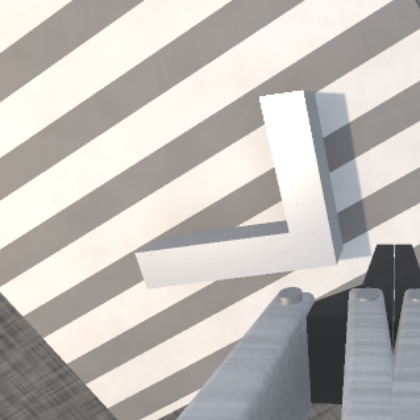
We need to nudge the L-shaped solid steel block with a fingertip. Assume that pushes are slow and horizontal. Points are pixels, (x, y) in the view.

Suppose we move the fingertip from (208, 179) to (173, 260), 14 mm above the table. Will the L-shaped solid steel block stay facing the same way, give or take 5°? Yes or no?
No
